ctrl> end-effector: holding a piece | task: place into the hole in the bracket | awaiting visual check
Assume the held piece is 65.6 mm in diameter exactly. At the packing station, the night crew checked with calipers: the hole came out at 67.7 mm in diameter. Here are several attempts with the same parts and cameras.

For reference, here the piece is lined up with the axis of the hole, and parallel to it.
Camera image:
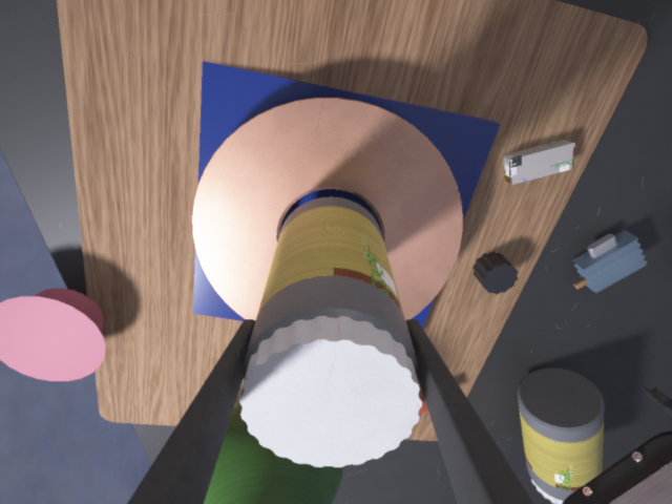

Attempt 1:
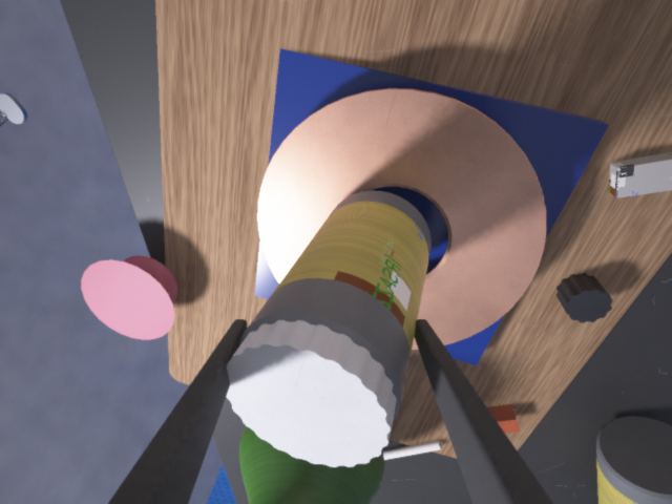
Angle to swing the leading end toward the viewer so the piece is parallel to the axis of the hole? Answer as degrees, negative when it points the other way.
-3
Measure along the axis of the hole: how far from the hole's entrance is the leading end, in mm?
3.4 mm

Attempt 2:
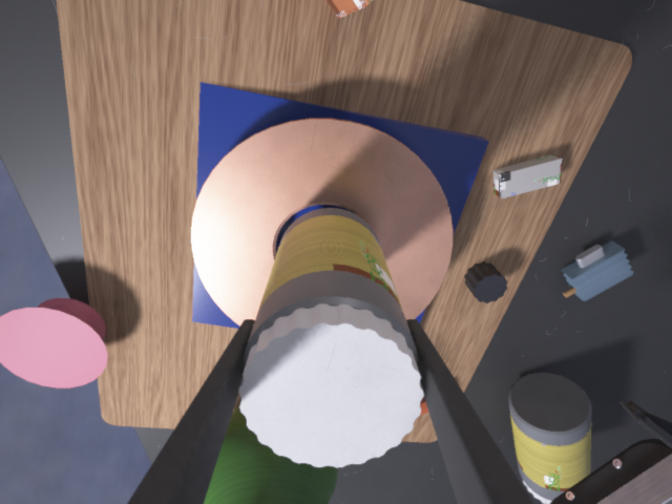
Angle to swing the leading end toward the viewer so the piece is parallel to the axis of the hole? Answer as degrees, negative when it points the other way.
+6
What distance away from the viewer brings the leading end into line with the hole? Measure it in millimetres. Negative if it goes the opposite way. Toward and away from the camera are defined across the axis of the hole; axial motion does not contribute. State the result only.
+3.6
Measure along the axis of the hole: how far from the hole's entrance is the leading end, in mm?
12.9 mm

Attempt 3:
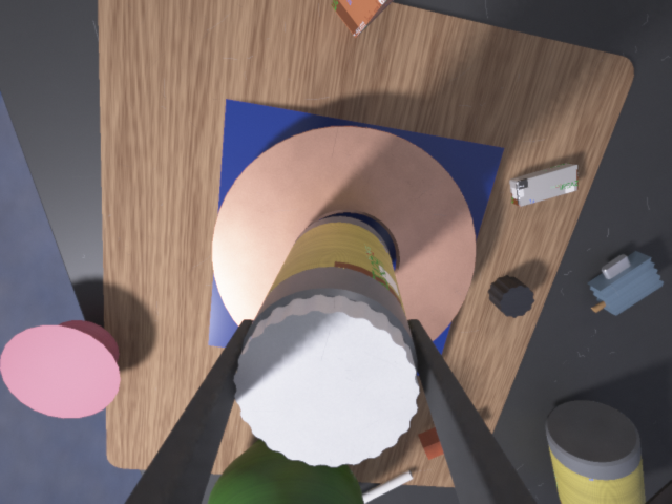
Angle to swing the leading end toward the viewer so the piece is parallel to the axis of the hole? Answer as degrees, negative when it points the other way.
+1
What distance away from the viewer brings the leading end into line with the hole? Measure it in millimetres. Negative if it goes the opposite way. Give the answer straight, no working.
+1.1
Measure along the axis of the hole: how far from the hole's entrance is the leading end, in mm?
8.0 mm

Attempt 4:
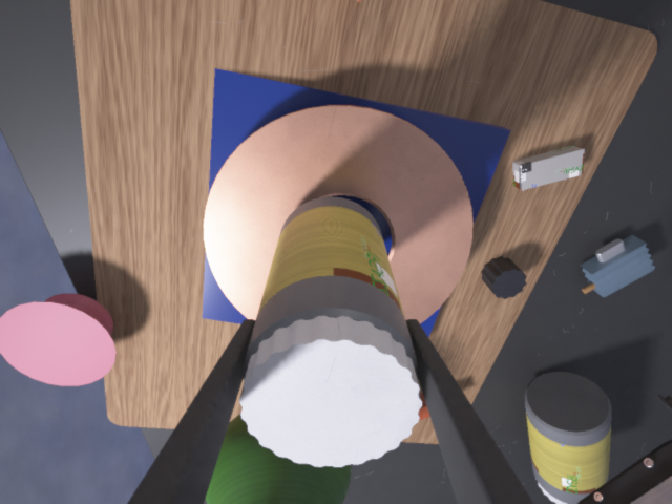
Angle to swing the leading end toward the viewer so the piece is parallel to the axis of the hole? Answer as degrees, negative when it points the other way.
0
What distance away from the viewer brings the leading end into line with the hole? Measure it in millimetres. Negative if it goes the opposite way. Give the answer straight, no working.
+4.0
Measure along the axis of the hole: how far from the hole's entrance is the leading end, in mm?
7.9 mm

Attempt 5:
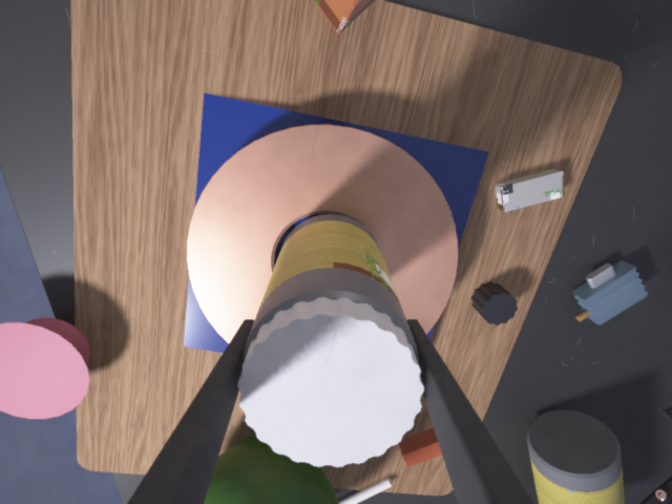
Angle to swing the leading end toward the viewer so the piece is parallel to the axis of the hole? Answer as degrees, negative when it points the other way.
0
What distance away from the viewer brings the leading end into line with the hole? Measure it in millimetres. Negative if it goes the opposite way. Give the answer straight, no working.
+1.4
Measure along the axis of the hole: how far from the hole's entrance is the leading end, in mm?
0.7 mm

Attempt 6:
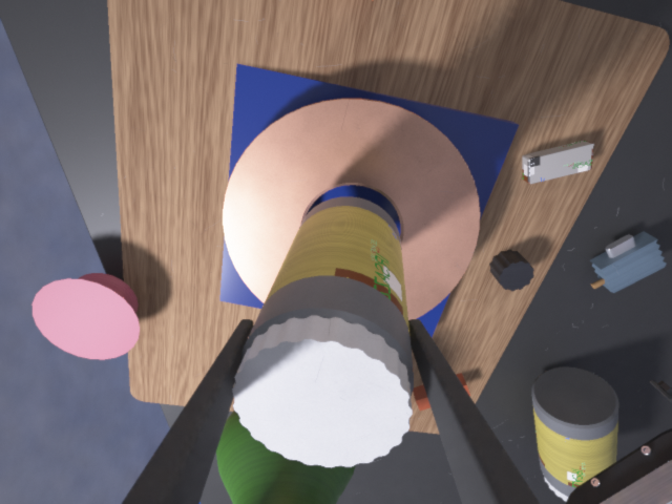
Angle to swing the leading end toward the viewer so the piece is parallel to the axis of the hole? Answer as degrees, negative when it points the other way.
0
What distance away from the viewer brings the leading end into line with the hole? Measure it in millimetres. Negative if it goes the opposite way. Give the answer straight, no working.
+2.3
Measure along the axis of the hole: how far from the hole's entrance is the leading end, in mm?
23.6 mm

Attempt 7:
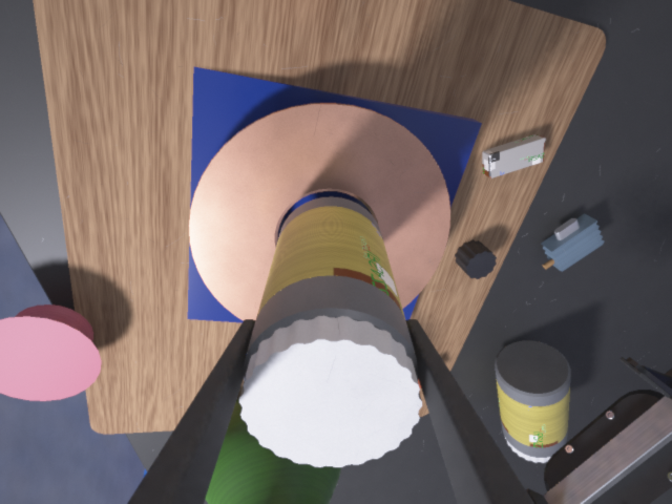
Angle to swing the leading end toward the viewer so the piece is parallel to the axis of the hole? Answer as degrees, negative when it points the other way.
+4
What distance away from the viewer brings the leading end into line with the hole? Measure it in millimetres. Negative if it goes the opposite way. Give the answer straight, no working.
+3.8
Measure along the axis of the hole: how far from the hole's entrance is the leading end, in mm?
16.0 mm
